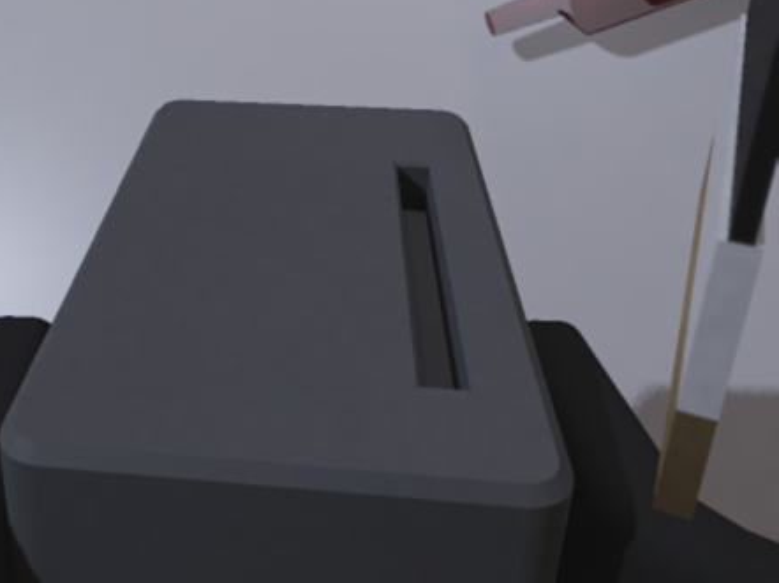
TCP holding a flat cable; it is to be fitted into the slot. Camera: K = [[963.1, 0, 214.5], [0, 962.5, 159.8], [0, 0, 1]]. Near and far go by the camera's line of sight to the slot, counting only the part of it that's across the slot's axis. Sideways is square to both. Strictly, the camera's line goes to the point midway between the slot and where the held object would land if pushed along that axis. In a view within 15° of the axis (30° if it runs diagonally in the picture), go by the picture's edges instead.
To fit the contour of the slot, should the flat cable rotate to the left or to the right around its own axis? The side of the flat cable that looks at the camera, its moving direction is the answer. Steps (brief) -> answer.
Across its tip, its midline runs from [681, 312] to [711, 319]
Matched to the slot, that would run from [682, 314] to [710, 316]
So it's rolled about 21° to the left
Answer: right

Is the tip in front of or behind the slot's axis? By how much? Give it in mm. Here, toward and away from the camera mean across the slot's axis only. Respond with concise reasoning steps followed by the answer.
Tip at [696, 315], slot at [426, 251]
Gap along the axis ≈ 6.7 mm
Pushed straight in, it lands at [666, 439]
Its miss has a component of 134.9 px toward the viewer
Scale that way ≈ 10.07 px/mm
Offset = 134.9 / 10.07 = 13.4 mm
Answer: in front, 13.4 mm

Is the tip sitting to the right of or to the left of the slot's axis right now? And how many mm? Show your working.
Tip at [696, 315], slot at [426, 251]
Gap along the axis ≈ 6.7 mm
Pushed straight in, it lands at [666, 439]
Its miss has a component of 260.3 px to the right
Scale that way ≈ 19.62 px/mm
Offset = 260.3 / 19.62 = 13.3 mm
Answer: right, 13.3 mm

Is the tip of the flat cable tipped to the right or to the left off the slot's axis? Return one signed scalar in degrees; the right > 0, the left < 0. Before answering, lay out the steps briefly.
Tip at [696, 315]
10 mm back along its center line: [749, 98]
If it were straight, that would be at [749, 97]
The difference has a component of 0.3 px to the right
At about 29.05 px/mm, that's 0.3 / 29.05 = 0.0 mm
Its tail end leans asin(0.0 / 10) = 0° that way
Answer: 0

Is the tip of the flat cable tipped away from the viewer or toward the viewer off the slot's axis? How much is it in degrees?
0 degrees

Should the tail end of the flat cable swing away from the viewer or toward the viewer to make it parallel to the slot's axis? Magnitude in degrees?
0 degrees
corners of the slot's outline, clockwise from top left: [397, 162], [429, 163], [471, 387], [422, 383]
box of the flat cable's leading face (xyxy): [652, 193, 723, 520]
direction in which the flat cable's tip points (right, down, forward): [0.00, 0.91, 0.42]
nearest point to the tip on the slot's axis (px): [436, 152]
